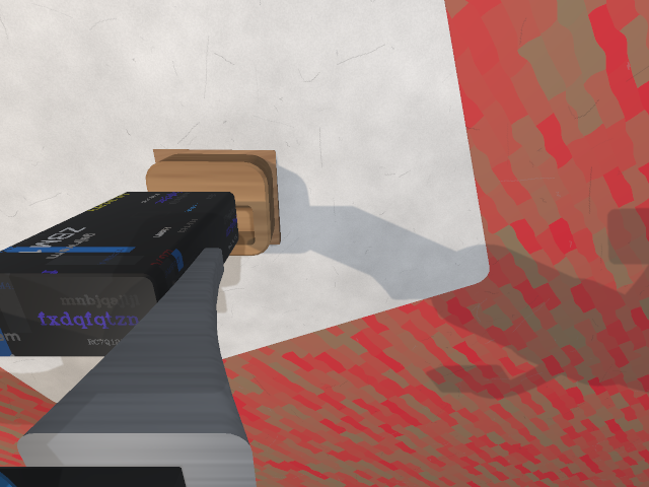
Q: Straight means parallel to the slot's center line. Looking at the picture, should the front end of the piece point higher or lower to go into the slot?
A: higher

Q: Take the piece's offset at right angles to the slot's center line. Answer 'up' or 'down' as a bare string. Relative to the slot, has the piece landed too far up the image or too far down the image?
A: up

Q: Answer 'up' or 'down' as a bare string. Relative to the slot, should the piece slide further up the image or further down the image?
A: down
